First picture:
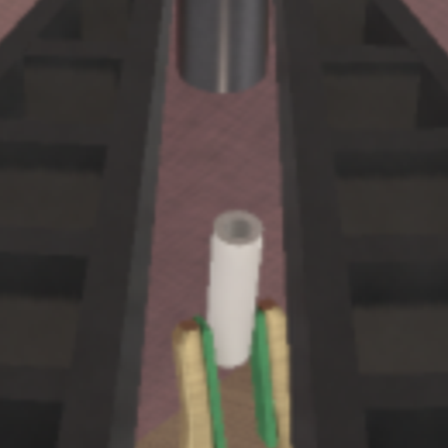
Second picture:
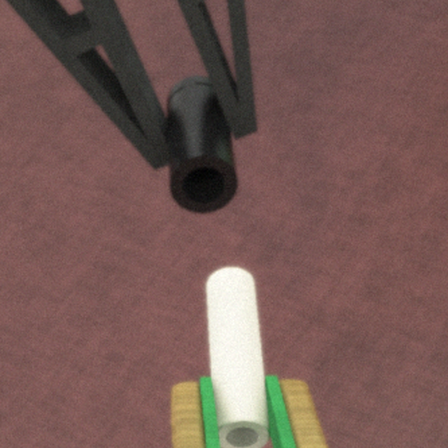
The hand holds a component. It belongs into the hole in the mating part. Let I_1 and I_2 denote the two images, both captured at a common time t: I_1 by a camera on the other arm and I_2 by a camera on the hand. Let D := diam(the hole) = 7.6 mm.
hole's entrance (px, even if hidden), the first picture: [221, 66]
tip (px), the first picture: [238, 228]
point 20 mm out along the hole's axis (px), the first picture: [219, 179]
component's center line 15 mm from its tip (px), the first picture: [232, 294]
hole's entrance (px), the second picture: [203, 185]
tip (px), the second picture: [230, 285]
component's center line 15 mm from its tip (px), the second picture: [236, 358]
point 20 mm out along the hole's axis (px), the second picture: [210, 255]
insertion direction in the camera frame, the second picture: [0.00, -0.70, 0.71]
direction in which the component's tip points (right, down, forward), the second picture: [0.01, -0.74, 0.68]
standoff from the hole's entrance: 29 mm
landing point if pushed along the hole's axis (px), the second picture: [218, 178]
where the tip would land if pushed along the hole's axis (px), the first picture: [243, 68]
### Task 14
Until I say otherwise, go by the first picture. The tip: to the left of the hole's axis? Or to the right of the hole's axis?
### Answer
right
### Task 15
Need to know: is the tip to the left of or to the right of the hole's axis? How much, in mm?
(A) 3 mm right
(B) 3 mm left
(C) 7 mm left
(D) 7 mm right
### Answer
A
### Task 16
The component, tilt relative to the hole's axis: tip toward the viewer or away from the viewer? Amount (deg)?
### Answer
2.3 deg toward
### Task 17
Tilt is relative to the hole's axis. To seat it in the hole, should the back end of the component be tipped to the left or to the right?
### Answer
right
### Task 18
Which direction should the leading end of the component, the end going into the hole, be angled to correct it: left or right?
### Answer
left
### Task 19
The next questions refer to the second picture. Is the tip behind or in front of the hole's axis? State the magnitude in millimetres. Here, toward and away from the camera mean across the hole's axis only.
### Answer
1 mm in front
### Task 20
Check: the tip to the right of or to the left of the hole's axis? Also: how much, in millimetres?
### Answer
3 mm right
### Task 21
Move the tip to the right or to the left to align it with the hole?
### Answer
left
